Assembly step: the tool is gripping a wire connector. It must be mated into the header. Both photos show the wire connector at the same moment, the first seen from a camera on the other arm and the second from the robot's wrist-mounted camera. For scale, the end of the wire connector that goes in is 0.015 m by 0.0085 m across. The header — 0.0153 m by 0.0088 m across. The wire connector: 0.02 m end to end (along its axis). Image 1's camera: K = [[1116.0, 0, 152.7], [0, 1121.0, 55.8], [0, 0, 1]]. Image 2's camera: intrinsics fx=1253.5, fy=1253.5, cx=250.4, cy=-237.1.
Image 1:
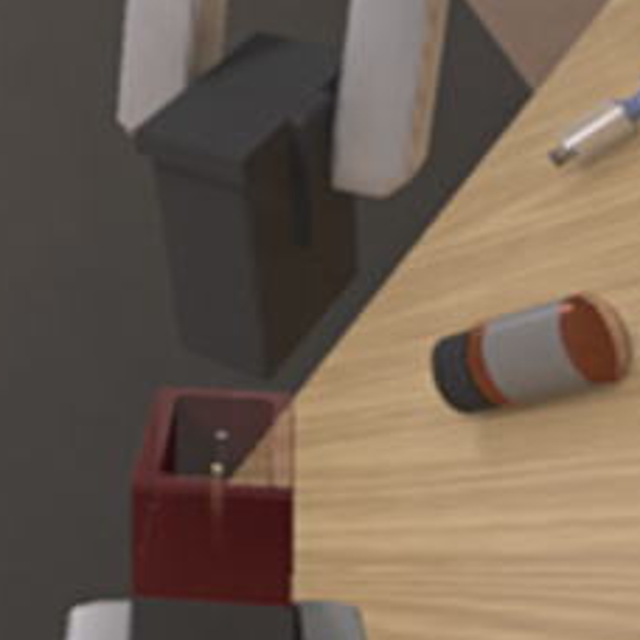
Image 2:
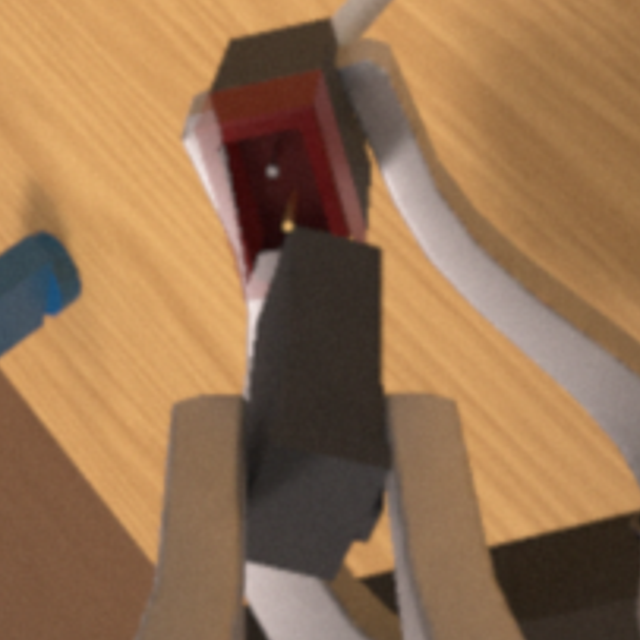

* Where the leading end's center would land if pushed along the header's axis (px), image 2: (326, 220)

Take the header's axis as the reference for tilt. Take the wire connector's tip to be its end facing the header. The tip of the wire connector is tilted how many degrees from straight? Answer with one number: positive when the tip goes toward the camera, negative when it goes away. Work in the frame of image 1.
-21.1°

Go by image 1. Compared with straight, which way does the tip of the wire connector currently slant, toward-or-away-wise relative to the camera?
Away from the camera
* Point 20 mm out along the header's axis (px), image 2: (252, 325)
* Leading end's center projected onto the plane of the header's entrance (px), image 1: (270, 449)
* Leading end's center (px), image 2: (317, 286)
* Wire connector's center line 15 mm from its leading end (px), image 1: (256, 150)
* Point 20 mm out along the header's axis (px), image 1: (220, 199)

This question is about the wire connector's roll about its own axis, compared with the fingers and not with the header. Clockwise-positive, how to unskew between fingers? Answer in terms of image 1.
-13.6°

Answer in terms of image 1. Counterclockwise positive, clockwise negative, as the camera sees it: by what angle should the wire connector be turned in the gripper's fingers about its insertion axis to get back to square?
13.6°

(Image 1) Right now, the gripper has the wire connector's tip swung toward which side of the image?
Right
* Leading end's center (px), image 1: (271, 308)

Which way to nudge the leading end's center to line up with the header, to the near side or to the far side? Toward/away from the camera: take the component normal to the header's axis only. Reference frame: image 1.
Far side
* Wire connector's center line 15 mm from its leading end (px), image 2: (307, 449)
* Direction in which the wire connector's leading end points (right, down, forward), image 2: [0.10, -0.51, 0.86]

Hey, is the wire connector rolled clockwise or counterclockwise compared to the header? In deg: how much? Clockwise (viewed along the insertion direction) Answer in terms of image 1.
30.8° clockwise
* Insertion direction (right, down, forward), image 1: [0.00, 0.99, 0.11]
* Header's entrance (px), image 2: (278, 206)
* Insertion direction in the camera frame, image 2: [0.13, -0.15, 0.98]
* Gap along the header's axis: 1.2 cm
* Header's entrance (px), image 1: (219, 433)
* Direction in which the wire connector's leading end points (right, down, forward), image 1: [0.12, 0.88, 0.45]

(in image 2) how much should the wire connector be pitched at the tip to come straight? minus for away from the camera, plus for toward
-21.3°

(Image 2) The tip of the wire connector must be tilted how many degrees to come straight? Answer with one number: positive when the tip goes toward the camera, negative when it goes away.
-21.3°
